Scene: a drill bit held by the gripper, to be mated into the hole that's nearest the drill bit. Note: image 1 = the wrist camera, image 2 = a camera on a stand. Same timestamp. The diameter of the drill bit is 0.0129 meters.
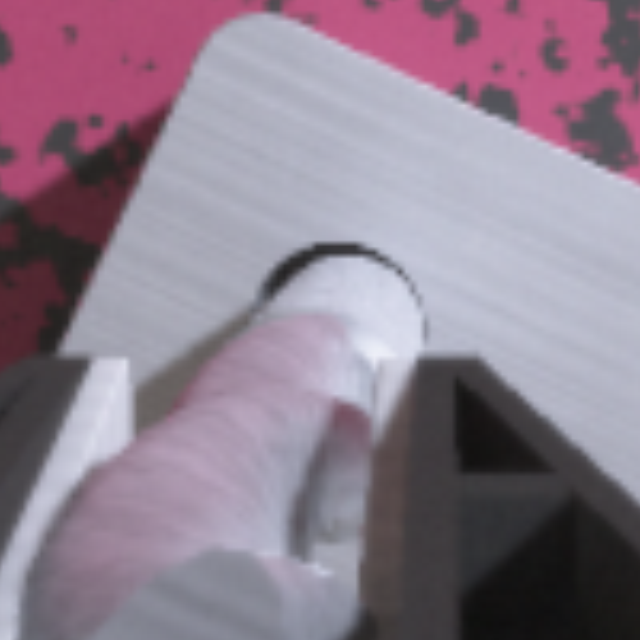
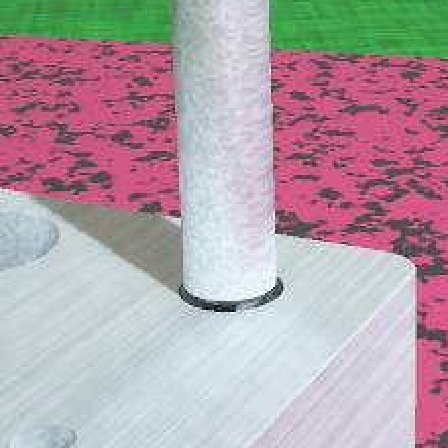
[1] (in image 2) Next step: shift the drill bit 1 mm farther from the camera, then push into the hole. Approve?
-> Yes. It's already straight, so go ahead.
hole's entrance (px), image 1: (337, 329)
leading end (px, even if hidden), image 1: (347, 330)
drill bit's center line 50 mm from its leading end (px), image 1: (304, 417)
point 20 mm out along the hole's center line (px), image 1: (321, 357)
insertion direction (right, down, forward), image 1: [0.00, -0.03, 1.00]
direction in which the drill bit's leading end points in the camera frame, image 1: [0.00, -0.03, 1.00]
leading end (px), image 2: (230, 290)
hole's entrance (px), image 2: (231, 288)
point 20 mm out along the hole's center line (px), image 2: (226, 156)
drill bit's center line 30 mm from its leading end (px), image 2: (222, 88)
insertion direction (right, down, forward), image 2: [0.00, 0.95, 0.31]
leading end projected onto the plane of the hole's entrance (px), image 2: (230, 291)
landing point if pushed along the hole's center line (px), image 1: (347, 329)
